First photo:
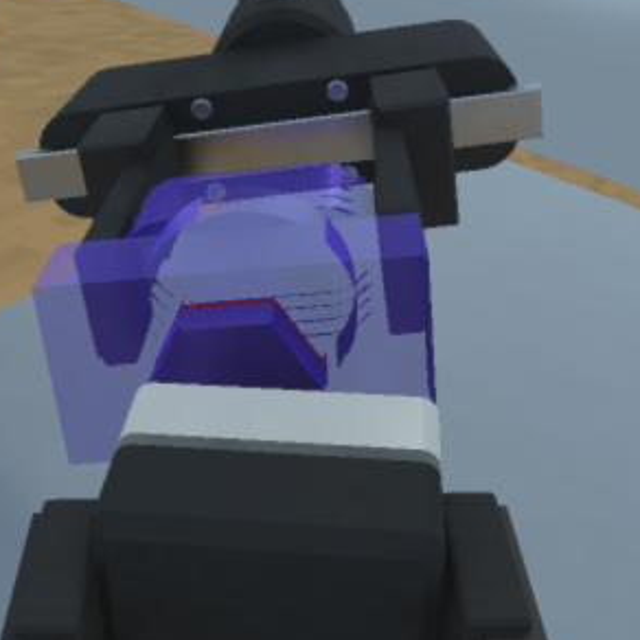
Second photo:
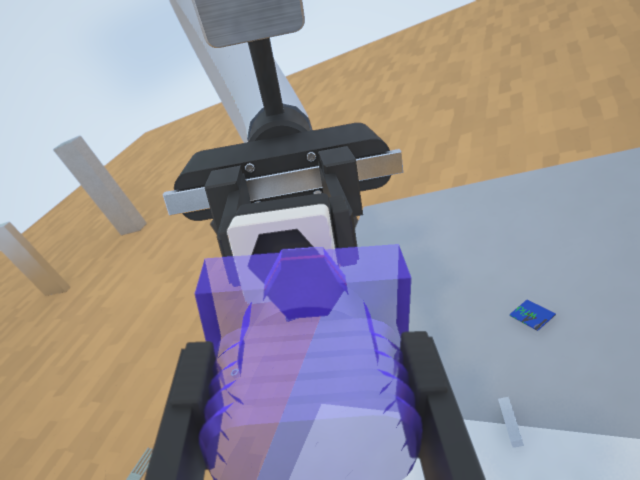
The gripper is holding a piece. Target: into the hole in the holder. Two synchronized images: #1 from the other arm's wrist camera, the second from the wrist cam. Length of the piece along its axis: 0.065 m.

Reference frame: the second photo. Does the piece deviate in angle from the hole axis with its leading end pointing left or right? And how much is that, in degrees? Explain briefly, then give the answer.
Leading end at (304, 276)
50 mm back along its center line: (310, 401)
If it were straight, that would be at (291, 383)
The difference has a component of 21.5 px right
At about 4.44 px/mm, that's 21.5 / 4.44 = 4.8 mm
Its tail end leans asin(4.8 / 50) = 6° that way, so its leading end points left
=> left, 6°
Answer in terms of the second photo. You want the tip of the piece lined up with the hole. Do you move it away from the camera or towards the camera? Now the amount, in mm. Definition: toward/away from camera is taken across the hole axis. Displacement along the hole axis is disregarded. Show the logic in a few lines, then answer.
The second photo: leading end at (304, 276), hole at (284, 261)
The first photo: leading end at (234, 395), hole at (285, 492)
Let g be the gap along the axis, d the offset away from the second photo's camera, and s the offset to the right in the second photo
s ≈ 7.5 mm
In the second photo it looks 3.2 mm out along the axis: 0.46 g + 0.89 d - 0.04 s = 3.2
In the first photo it looks 11.8 mm out along the axis: 0.67 g - 0.67 d - 0.32 s = 11.8
Solving: g = 16.6 mm, d = -4.6 mm
=> away, 4.6 mm
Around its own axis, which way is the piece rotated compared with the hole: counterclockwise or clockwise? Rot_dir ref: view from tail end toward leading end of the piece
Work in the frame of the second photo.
clockwise
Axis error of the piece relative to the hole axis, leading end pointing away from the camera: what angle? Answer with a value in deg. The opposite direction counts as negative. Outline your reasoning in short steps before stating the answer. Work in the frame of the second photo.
If it were straight, the piece would be seen about 29° from end-on
It's seen about 35° from end-on
Its tail end leans 35 - 29 = 6° away from the camera, so its leading end points towards the camera
=> -6
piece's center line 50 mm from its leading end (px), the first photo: (255, 258)
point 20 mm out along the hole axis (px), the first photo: (298, 395)
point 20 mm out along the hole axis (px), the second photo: (278, 290)
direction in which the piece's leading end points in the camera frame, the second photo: [-0.04, -0.51, 0.86]
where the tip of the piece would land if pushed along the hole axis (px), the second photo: (307, 253)
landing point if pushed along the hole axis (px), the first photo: (215, 476)
